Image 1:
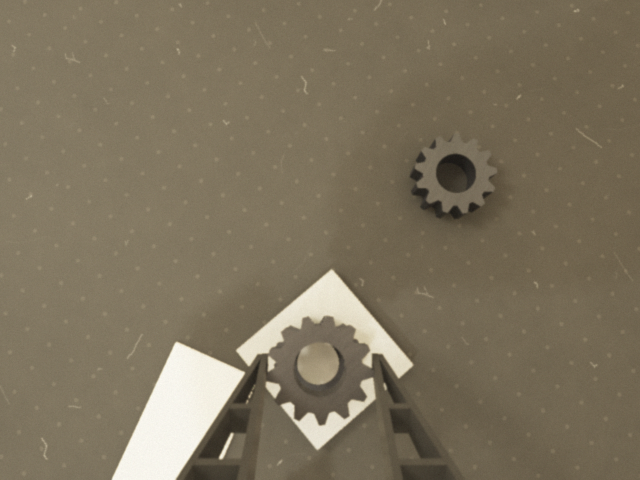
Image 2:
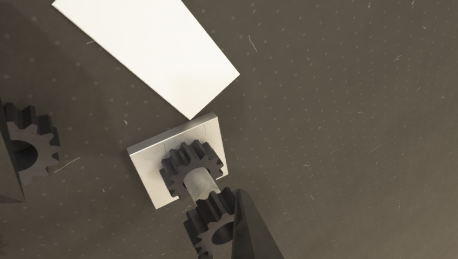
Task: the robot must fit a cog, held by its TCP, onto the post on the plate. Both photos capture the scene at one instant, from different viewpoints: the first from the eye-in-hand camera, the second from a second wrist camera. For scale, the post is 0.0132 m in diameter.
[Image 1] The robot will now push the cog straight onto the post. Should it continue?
Yes. It's lined up and straight, so slide it straight on.
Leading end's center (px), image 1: (319, 365)
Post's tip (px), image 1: (318, 363)
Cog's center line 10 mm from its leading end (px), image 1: (319, 368)
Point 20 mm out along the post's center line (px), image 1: (318, 368)
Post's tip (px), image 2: (208, 198)
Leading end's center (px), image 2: (214, 211)
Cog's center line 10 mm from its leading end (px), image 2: (224, 228)
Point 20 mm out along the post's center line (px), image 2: (227, 231)
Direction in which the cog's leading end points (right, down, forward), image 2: [-0.45, -0.58, 0.68]
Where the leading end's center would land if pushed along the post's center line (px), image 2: (207, 199)
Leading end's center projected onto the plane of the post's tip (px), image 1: (319, 363)
